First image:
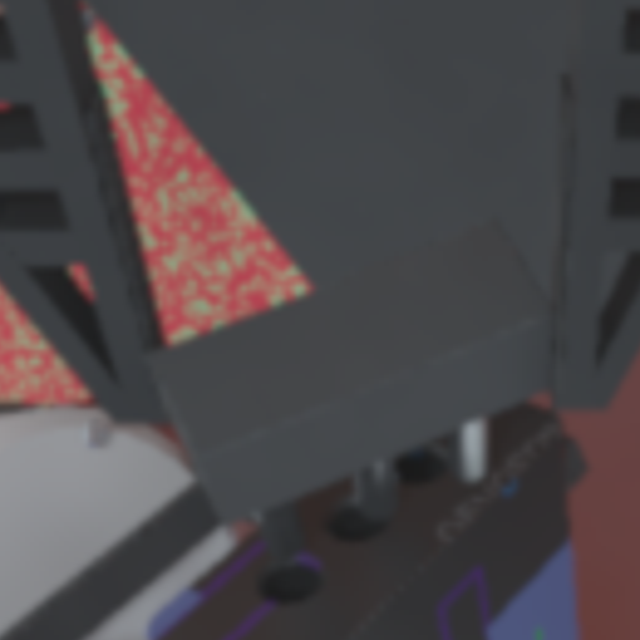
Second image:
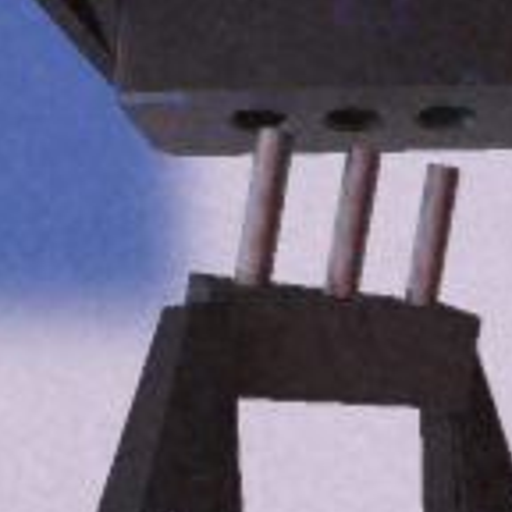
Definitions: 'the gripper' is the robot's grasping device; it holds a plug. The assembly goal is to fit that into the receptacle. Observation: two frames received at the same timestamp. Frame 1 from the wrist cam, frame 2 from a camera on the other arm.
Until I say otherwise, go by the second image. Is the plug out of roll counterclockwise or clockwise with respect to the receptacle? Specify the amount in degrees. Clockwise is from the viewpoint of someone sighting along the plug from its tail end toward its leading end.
26.9° clockwise

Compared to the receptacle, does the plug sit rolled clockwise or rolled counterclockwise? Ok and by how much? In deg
26.9° clockwise

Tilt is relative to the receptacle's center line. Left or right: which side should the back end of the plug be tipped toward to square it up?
Right

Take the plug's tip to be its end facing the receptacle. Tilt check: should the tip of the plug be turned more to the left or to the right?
left

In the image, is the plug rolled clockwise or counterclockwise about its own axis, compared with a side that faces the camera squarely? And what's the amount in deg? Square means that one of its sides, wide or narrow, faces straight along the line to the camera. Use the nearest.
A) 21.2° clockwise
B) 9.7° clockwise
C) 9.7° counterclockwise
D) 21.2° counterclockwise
A

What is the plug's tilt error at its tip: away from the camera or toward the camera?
The tip is off by 17.3° toward the camera.

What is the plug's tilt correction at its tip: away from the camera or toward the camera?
The tip needs 17.3° away from the camera.

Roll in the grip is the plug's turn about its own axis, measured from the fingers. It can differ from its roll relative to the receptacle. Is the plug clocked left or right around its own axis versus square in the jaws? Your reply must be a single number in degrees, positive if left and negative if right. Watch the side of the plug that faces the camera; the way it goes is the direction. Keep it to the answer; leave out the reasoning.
24.2

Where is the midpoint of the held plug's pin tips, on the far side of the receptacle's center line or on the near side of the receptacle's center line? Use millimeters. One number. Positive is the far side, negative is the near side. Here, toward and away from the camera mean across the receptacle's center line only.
3

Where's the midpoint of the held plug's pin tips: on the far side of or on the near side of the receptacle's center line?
Far side
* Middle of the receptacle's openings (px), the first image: [357, 518]
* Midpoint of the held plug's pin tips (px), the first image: [378, 503]
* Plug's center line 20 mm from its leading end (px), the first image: [365, 408]
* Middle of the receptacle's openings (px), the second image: [353, 120]
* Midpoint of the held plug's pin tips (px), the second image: [364, 149]
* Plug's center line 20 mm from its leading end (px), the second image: [340, 297]
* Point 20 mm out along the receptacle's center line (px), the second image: [355, 270]
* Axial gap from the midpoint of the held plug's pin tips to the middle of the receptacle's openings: 3 mm
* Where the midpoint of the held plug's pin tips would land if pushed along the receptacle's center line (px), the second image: [364, 129]
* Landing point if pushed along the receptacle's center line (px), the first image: [382, 521]

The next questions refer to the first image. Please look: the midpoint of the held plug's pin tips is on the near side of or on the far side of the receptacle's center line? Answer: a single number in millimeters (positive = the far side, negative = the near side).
-1

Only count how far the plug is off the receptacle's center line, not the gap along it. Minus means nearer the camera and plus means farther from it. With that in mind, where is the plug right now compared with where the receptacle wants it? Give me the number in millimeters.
-1 mm
